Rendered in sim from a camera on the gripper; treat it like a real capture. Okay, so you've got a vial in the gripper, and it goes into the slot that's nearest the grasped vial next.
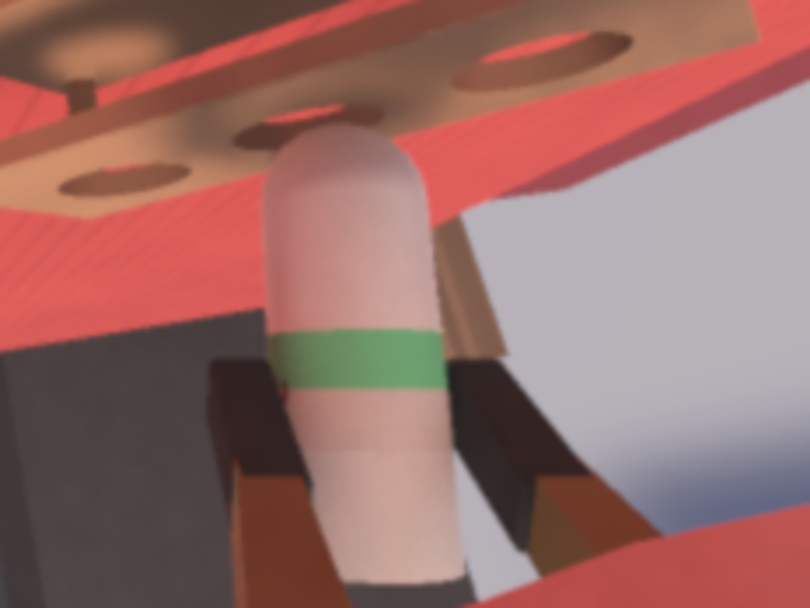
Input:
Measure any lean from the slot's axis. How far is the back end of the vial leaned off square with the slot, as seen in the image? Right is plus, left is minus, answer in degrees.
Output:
-7°

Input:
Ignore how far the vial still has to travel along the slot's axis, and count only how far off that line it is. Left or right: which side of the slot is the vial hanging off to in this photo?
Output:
right

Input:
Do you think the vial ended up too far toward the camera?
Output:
Yes

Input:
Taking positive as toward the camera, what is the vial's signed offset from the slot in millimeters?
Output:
+8 mm

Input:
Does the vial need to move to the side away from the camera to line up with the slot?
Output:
Yes
